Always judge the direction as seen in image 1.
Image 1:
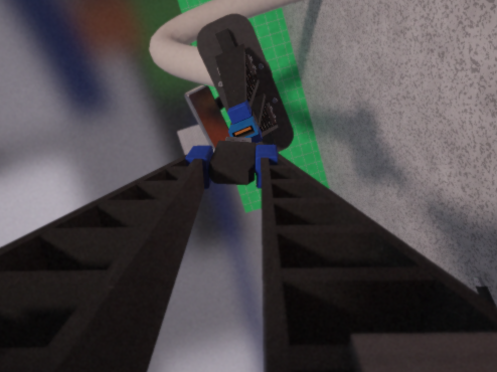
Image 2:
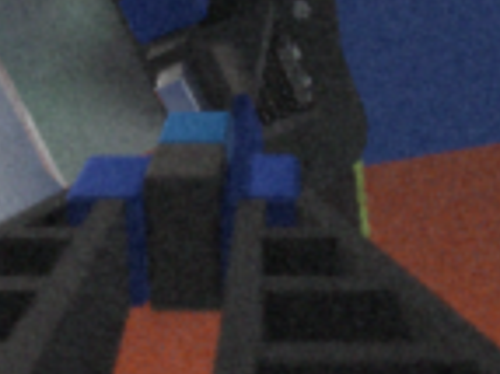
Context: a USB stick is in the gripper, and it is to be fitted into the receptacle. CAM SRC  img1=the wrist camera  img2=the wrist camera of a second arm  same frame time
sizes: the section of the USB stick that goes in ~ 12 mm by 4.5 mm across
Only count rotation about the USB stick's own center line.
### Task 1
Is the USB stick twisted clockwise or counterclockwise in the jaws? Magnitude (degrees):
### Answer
4° clockwise
